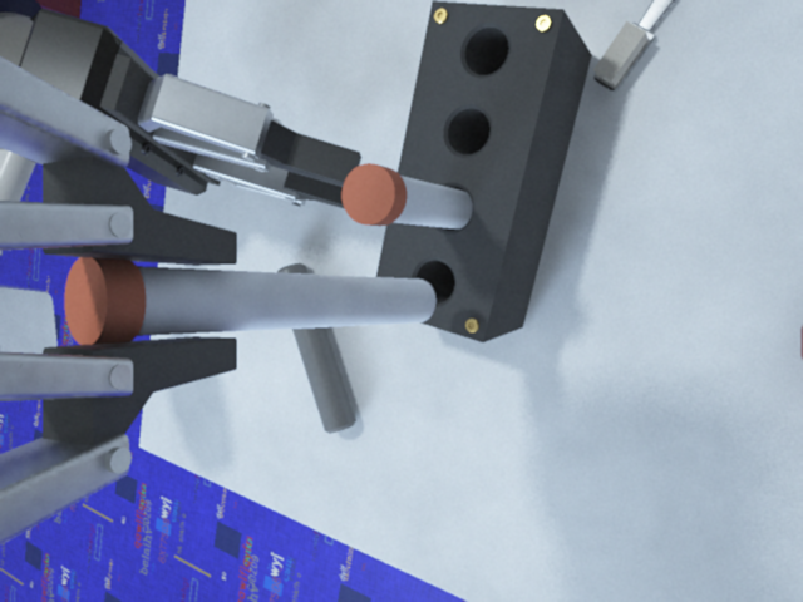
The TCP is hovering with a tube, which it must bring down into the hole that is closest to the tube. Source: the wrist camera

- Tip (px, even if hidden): [419, 301]
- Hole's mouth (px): [433, 282]
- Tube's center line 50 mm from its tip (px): [314, 301]
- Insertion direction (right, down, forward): [0.46, -0.07, 0.89]
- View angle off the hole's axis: 24°
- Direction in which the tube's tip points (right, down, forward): [0.61, 0.00, 0.79]
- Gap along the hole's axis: 29 mm
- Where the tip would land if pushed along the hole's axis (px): [451, 295]
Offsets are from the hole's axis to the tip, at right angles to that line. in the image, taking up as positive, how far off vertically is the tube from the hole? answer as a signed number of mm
-6 mm
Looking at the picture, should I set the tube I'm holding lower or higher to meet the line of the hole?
higher
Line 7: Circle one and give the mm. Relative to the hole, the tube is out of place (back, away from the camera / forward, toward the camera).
Forward, toward the camera, 7 mm
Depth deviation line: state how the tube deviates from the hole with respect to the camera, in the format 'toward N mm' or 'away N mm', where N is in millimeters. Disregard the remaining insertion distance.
toward 7 mm
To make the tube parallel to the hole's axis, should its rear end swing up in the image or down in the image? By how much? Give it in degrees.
Down, 5°
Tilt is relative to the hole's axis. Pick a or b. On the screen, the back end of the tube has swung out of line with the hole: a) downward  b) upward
b
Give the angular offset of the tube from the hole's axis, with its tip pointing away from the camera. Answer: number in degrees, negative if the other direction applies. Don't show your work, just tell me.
-10
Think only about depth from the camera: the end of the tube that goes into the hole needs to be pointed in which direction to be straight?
Away from the camera
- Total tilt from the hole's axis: 11°
